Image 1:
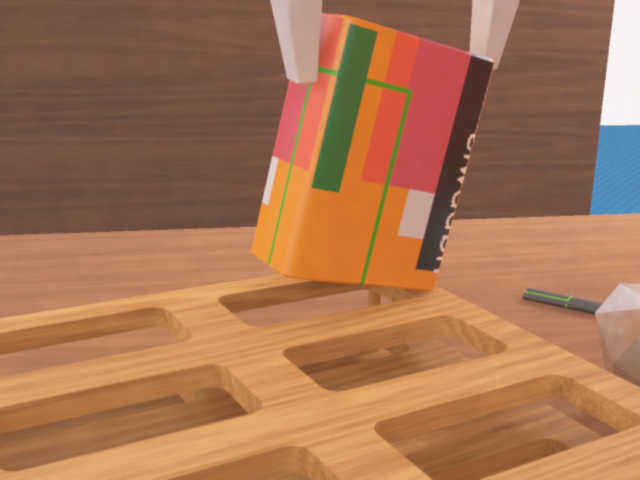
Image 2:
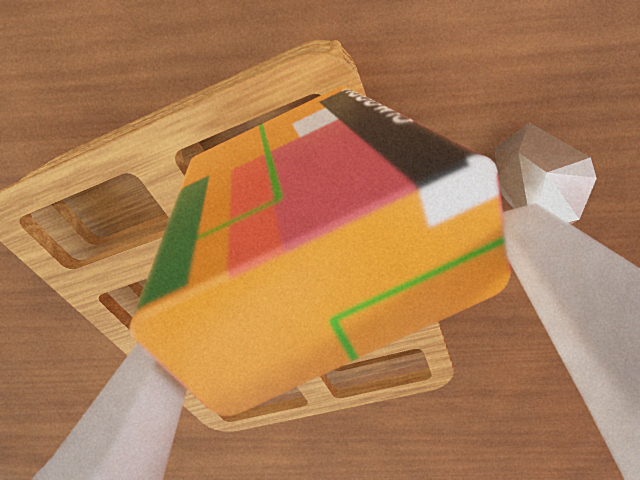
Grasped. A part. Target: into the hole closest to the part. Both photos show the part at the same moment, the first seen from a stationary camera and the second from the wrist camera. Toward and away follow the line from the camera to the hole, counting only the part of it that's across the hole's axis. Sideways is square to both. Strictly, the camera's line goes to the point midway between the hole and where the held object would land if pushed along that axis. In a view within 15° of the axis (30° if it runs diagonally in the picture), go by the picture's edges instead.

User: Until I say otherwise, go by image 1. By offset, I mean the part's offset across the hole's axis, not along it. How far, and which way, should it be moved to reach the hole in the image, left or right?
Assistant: 8.9 mm left
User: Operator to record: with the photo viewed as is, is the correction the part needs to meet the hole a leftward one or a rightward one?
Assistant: Leftward
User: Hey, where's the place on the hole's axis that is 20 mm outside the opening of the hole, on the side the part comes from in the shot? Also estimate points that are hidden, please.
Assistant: [317, 238]
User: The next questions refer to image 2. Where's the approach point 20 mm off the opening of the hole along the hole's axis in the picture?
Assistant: [252, 185]
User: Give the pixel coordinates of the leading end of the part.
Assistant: [285, 159]
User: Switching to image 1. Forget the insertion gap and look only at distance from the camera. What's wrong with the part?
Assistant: Too far from the camera.
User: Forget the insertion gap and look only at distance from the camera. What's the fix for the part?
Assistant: Move it toward the camera.
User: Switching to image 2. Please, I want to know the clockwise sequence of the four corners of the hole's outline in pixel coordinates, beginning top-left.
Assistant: [169, 154], [323, 89], [353, 168], [213, 218]
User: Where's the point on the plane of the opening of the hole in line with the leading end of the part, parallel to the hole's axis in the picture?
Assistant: [287, 152]
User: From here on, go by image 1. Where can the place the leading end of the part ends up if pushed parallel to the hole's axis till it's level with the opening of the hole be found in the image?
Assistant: [343, 292]
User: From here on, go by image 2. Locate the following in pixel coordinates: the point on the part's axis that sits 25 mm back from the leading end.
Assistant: [295, 186]
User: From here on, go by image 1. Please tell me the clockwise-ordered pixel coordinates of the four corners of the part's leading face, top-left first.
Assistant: [249, 252], [390, 267], [435, 291], [287, 278]
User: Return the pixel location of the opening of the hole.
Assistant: [316, 296]
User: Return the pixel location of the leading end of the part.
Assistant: [343, 272]
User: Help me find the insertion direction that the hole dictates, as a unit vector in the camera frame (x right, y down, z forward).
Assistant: [-0.02, 0.96, 0.29]
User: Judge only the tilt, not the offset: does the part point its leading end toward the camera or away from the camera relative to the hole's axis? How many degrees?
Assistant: 6° toward
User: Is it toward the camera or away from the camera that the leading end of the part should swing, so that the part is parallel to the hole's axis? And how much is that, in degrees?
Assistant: 6° away
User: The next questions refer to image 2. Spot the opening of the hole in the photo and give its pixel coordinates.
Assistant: [262, 161]
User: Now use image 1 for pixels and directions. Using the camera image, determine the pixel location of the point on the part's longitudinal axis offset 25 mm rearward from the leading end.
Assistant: [361, 199]
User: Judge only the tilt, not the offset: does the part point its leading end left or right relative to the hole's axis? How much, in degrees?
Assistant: 12° left
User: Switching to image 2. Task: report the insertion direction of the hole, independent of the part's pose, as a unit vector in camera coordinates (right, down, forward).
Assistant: [0.01, -0.57, 0.82]
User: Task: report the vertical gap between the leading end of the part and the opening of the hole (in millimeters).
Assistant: 7.0
